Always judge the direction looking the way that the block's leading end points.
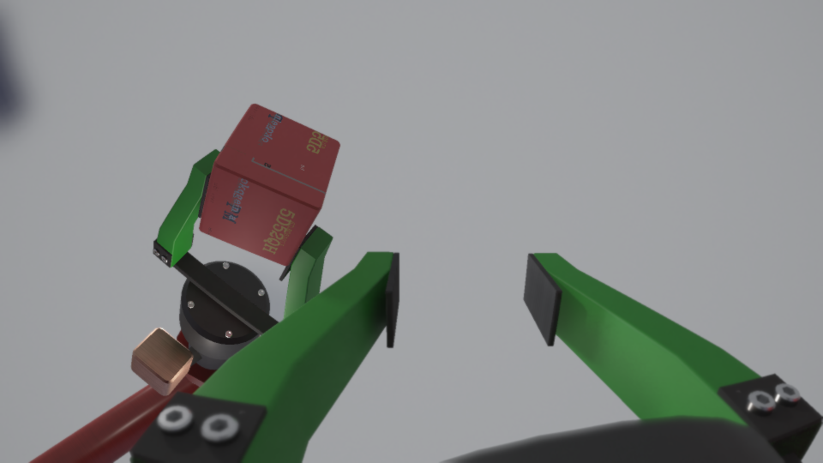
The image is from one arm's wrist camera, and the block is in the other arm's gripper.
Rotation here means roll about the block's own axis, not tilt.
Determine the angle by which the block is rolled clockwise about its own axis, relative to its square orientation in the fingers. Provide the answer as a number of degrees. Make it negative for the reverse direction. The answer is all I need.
19
